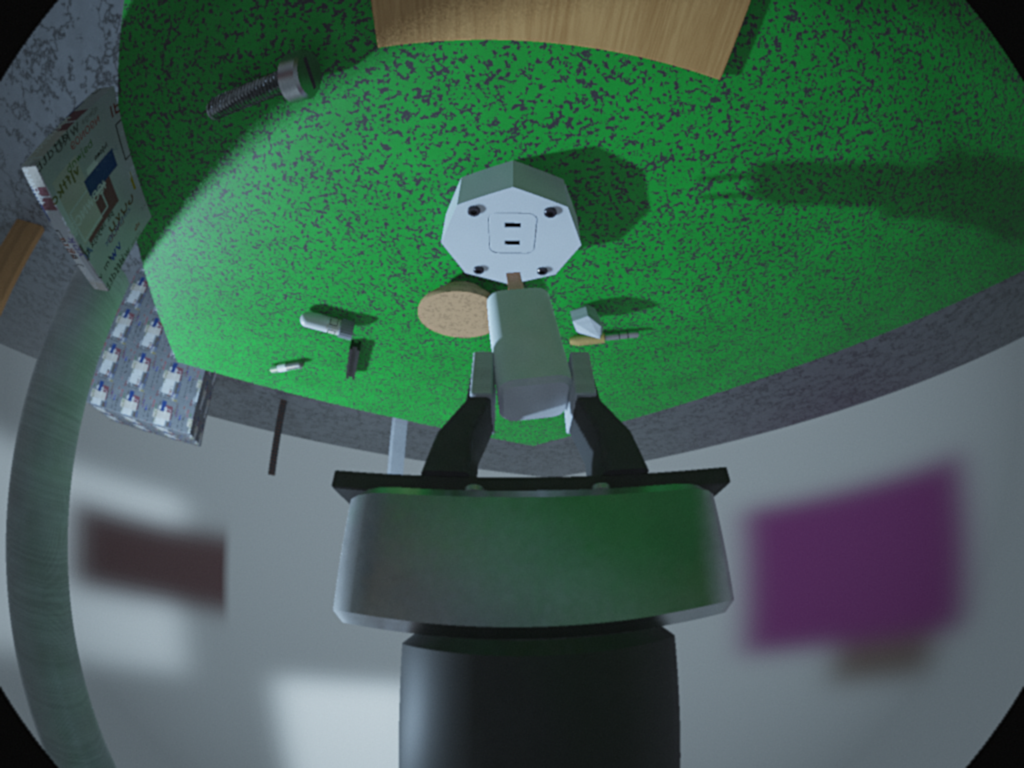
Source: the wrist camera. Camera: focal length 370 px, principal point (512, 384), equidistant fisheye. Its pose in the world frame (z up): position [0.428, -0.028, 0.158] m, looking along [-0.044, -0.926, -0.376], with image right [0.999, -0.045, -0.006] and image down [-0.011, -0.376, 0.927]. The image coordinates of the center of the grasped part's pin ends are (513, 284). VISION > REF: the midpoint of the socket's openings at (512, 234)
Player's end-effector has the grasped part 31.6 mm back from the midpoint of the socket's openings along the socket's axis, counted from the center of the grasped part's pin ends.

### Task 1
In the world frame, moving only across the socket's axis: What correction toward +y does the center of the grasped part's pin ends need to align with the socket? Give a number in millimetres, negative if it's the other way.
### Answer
0.9
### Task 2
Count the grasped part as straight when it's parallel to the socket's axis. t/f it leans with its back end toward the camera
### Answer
true
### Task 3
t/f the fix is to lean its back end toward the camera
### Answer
false
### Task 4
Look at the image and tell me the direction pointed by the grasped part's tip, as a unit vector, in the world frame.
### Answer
[-0.13, -0.22, -0.97]
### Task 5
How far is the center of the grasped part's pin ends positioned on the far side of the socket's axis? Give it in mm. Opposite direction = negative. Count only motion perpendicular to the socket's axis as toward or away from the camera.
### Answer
0.8
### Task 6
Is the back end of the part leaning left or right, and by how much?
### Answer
Right, 7°
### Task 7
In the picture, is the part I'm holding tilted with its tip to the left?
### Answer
Yes
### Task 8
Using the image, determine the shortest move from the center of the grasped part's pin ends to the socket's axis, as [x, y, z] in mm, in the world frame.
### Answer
[-0.4, 0.9, 0.0]
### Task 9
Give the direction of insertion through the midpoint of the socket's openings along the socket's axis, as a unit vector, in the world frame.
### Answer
[0.00, 0.00, -1.00]
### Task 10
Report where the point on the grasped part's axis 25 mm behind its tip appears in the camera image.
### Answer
(520, 322)
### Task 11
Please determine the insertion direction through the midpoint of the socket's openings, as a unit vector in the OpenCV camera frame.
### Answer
[0.01, -0.93, 0.38]
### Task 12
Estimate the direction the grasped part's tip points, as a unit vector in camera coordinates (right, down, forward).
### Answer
[-0.12, -0.81, 0.57]
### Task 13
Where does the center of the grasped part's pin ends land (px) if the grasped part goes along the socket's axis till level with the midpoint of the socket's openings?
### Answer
(513, 235)
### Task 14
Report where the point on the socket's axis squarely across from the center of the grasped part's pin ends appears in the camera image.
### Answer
(512, 282)
